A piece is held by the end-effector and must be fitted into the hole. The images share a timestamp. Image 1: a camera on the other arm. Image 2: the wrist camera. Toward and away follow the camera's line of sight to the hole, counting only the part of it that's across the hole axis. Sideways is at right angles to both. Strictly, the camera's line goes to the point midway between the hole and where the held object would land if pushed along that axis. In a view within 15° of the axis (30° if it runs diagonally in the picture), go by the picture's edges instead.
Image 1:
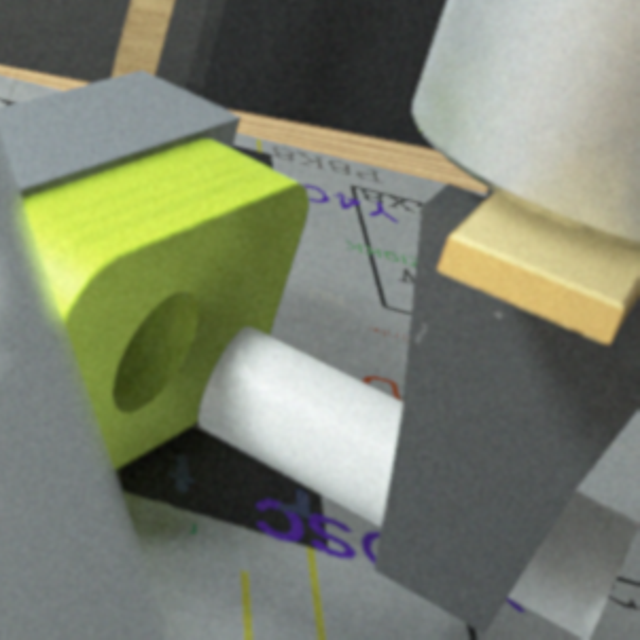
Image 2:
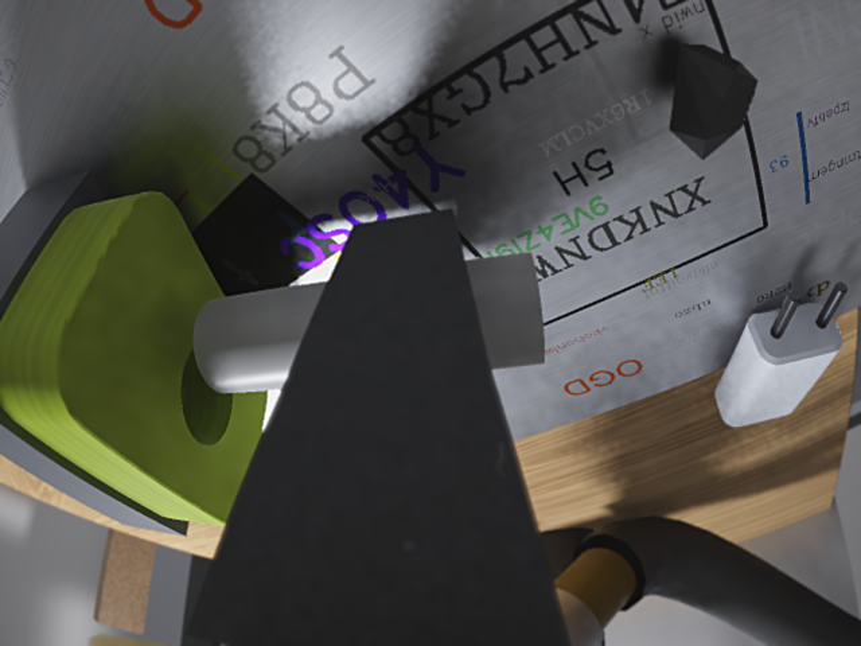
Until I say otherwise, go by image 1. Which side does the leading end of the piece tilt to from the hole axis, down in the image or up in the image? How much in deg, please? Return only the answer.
down, 4°
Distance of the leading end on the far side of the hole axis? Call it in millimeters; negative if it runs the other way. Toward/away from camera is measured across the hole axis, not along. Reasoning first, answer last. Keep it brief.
Image 1: leading end at [226, 377], hole at [156, 352]
Image 2: leading end at [222, 345], hole at [209, 393]
Let g be the gap along the axis, d the offset away from image 1's camera, and s the offset downward in image 1
s ≈ -3.0 mm
In image 1 it looks 13.0 mm out along the axis: 0.92 g + 0.39 d = 13.0
In image 2 it looks -10.5 mm across the axis (down is positive): -0.88 d - 0.47 s = -10.5
Solving: g = 8.4 mm, d = 13.5 mm
Answer: 13.5
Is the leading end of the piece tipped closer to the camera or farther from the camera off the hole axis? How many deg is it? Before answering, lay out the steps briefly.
If it were straight, the piece would be seen about 70° from end-on
It's seen about 76° from end-on
Its back end leans 76 - 70 = 6° farther from the camera, so its leading end points closer to the camera
Answer: closer, 6°
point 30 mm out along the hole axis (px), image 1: [301, 444]
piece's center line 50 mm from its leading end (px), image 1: [503, 522]
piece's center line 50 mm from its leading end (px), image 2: [446, 318]
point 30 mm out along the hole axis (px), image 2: [324, 393]
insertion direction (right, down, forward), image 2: [-1.00, 0.04, 0.05]
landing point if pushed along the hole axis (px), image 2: [190, 346]
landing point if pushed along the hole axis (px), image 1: [188, 353]
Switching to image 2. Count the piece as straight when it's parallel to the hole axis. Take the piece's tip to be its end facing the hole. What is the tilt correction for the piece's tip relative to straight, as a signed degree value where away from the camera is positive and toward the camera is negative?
-7°
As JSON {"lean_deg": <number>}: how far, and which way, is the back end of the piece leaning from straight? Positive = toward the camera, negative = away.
{"lean_deg": 7}
